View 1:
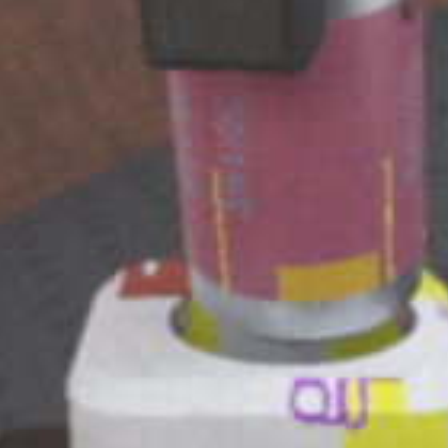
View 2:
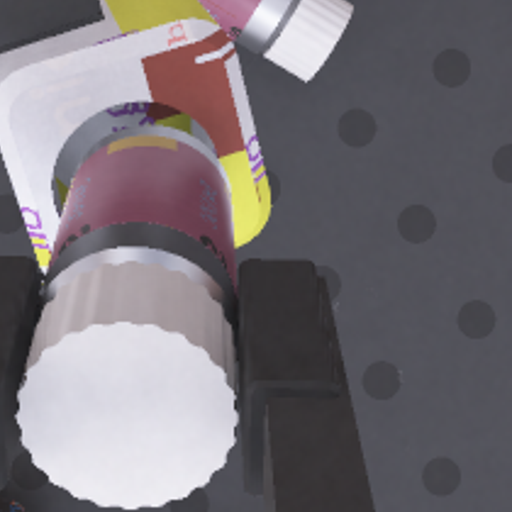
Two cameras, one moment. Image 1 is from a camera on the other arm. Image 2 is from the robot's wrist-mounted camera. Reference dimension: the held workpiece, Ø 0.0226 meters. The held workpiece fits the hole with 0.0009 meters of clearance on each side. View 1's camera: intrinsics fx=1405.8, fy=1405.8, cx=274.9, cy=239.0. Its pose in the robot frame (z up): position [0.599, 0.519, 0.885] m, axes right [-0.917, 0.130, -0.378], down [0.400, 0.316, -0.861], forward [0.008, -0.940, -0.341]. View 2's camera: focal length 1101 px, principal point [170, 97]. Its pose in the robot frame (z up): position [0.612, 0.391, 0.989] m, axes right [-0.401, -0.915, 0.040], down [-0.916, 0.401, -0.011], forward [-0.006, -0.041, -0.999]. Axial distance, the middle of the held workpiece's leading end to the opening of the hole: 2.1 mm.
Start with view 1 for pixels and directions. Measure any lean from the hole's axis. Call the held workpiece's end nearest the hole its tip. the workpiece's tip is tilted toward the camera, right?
no

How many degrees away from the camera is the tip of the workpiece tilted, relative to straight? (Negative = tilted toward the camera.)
12°

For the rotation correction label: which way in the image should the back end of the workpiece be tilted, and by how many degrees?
Right, 3°

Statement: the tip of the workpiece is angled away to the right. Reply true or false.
true

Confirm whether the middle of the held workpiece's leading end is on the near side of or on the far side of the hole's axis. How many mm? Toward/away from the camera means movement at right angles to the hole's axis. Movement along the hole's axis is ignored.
1.4 mm to the far side

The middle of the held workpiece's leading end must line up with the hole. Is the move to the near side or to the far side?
Near side
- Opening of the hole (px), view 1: [293, 315]
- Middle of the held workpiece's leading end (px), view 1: [308, 290]
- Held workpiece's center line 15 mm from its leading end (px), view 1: [300, 153]
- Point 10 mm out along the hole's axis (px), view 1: [292, 217]
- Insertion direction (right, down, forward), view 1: [0.01, 0.95, 0.32]
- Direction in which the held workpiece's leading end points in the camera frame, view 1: [0.06, 0.86, 0.51]
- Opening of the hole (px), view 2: [137, 181]
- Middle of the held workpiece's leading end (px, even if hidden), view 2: [151, 194]
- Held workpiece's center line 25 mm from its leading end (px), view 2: [141, 281]
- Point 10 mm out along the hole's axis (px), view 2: [148, 211]
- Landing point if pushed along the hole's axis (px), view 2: [148, 188]
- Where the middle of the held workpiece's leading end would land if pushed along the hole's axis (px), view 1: [308, 310]
